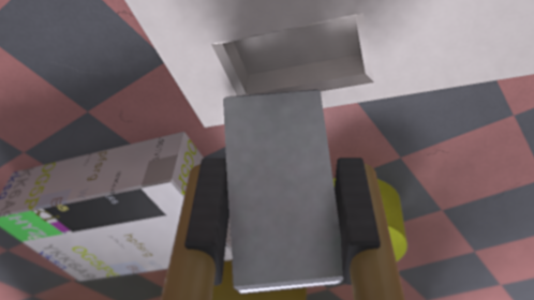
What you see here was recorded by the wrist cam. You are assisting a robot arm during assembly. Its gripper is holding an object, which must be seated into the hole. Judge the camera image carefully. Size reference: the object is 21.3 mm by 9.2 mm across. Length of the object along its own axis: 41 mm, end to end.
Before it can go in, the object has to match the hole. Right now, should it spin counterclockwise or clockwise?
counterclockwise
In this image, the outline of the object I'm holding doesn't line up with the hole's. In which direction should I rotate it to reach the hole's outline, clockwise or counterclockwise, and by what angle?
Counterclockwise, 15.2°.
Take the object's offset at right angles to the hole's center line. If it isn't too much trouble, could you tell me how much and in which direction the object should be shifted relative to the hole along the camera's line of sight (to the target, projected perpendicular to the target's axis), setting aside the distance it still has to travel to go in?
9 mm toward the camera
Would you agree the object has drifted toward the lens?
No
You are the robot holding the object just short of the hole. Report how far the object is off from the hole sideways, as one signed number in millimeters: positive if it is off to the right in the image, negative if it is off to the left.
-5 mm
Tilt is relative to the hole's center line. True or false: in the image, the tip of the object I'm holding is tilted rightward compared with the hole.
False
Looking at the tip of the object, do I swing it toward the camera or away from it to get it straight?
Away
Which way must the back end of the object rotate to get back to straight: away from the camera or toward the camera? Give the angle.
Toward the camera, 17.9°
